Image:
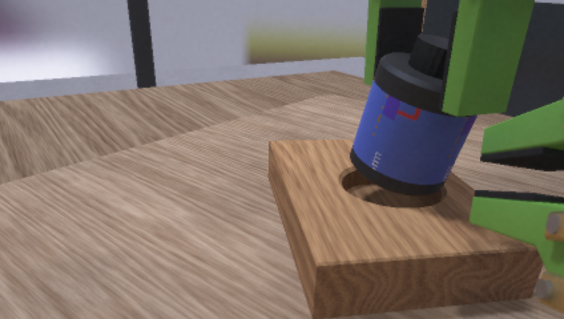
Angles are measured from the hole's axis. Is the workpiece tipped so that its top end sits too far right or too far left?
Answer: right

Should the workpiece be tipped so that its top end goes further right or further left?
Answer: left

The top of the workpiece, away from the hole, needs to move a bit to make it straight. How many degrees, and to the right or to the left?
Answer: 11° to the left

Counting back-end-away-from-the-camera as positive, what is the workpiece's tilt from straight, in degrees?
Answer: -5 degrees
